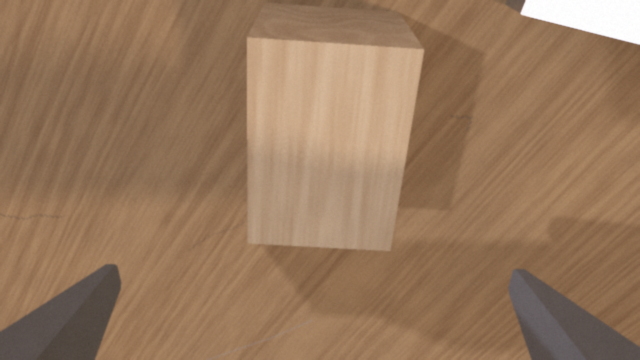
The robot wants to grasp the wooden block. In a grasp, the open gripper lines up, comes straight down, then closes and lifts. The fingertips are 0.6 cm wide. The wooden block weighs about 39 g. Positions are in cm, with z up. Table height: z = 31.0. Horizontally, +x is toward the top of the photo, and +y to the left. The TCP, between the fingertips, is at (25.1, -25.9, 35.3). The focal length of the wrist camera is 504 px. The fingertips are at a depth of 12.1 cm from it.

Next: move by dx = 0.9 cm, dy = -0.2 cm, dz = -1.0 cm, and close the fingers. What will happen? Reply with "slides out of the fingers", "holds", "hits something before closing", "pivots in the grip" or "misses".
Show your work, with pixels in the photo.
Open fingertips: (134, 218) and (512, 223)
Their height above the table: 3.3 cm
Way in: clear.
The fingers overlap it by 0.4 cm from their tips.
Width at the pads: 3.4 cm
Once gripped, the pads press on it head-on.
Weight: about 39 g
Center of mass: (325, 123), 2.0 cm horizontally from the middle of where it's gripped
The pads can hold that.
Answer: holds

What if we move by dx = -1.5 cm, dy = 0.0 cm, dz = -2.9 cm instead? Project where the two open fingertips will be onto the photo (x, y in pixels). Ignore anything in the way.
(161, 252) and (470, 256)

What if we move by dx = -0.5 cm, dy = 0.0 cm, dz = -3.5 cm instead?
(162, 213) and (470, 217)

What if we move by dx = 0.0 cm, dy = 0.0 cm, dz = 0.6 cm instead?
(110, 290) and (518, 294)
